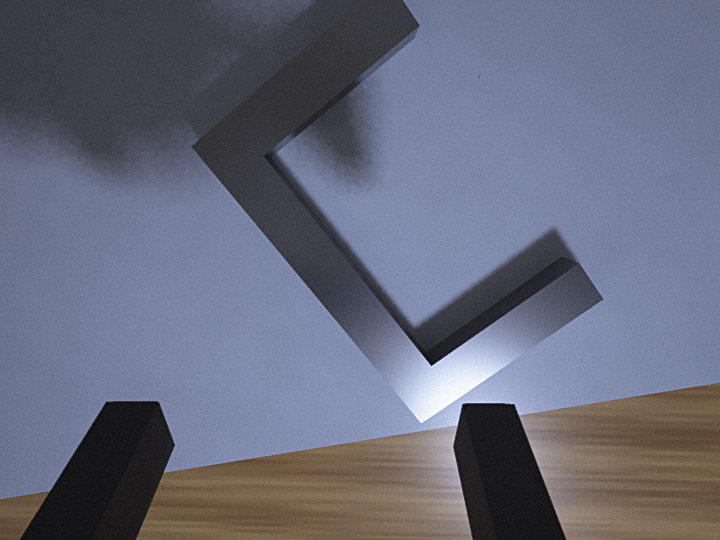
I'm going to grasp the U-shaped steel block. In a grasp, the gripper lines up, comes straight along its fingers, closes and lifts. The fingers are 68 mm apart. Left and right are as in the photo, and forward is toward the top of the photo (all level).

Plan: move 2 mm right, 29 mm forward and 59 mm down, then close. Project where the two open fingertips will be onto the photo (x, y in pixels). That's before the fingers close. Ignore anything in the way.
(238, 252) and (427, 254)

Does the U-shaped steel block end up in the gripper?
No
